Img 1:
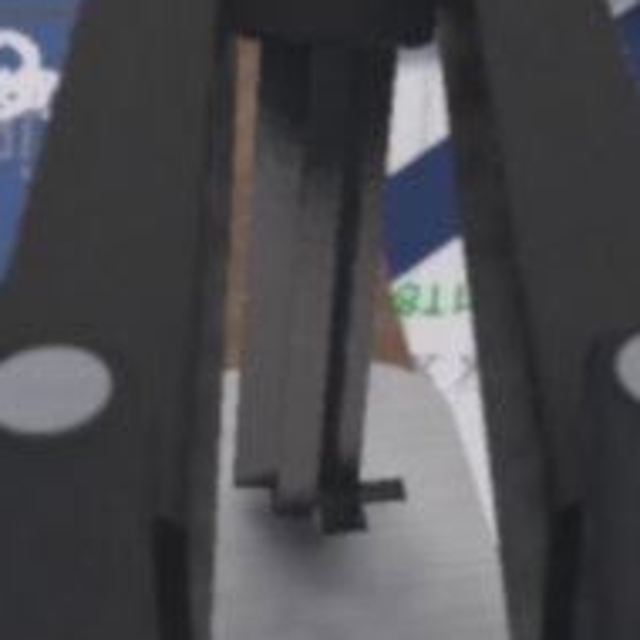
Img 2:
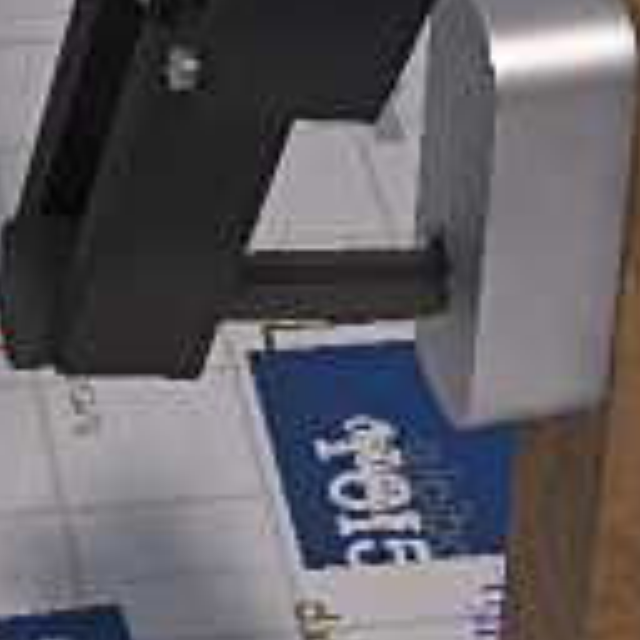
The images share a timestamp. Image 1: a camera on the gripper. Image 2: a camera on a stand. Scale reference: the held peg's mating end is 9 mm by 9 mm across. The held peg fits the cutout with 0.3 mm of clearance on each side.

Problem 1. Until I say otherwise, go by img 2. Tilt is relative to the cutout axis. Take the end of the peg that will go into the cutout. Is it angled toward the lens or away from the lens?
Toward the lens
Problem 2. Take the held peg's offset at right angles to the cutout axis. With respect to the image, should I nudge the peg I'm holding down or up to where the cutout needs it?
up
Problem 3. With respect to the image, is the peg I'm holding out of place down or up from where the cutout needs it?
down
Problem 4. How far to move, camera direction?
1.5 mm away from the camera.
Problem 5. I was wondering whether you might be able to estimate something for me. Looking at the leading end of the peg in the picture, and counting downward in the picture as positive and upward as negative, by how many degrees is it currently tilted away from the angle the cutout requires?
+6.0°
